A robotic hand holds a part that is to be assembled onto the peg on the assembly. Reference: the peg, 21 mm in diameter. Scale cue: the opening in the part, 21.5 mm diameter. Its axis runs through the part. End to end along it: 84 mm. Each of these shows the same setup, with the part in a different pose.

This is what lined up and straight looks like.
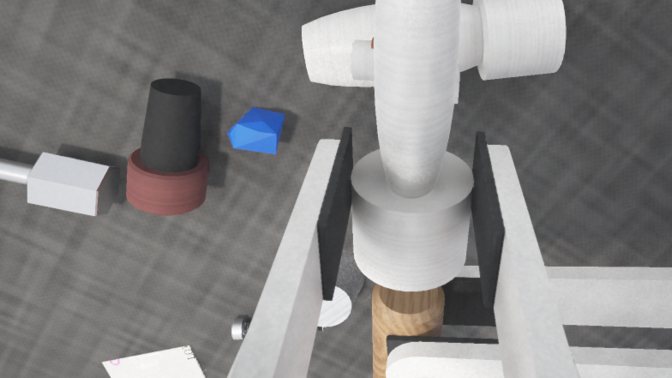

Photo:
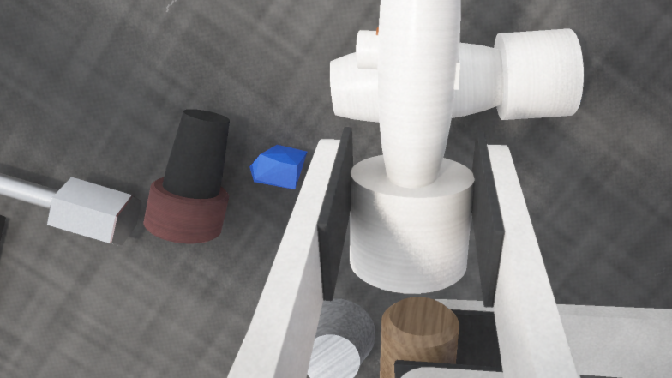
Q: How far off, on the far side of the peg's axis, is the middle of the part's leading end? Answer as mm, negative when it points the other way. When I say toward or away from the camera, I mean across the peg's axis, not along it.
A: 0

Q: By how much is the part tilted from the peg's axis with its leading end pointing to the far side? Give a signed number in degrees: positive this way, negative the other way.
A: 0

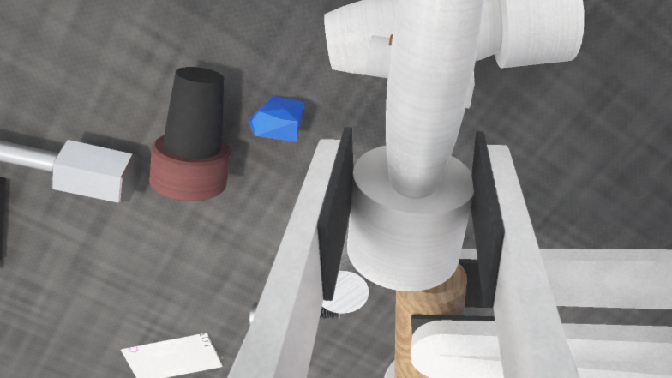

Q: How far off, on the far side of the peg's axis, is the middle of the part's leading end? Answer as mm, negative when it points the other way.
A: -6

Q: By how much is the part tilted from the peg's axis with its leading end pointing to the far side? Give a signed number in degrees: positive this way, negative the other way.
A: 0

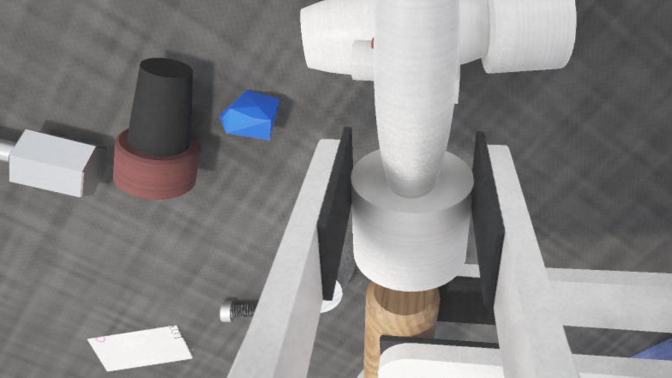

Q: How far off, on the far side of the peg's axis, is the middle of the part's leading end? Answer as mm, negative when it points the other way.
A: 3

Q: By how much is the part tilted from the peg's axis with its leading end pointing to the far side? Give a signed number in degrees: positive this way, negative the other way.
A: -3

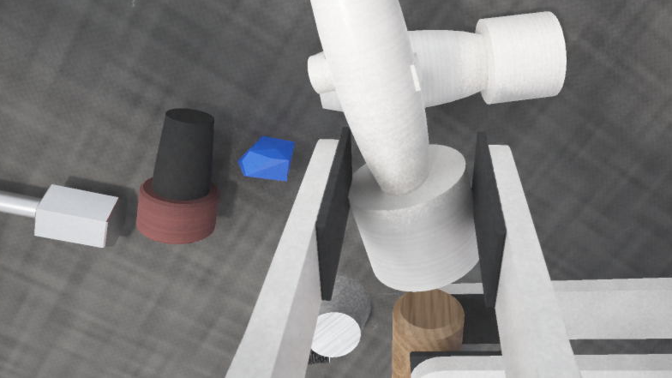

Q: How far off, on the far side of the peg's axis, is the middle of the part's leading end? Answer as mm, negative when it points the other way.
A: -3

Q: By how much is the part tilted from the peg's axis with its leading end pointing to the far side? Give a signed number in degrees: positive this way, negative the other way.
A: 2

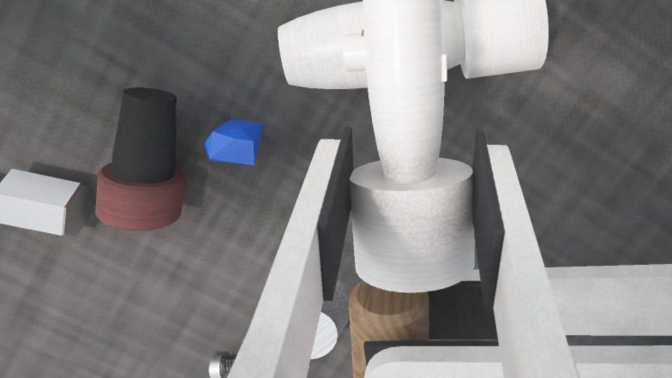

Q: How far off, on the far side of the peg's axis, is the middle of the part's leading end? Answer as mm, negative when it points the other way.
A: 2

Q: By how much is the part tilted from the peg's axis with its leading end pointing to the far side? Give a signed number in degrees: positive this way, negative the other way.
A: -10
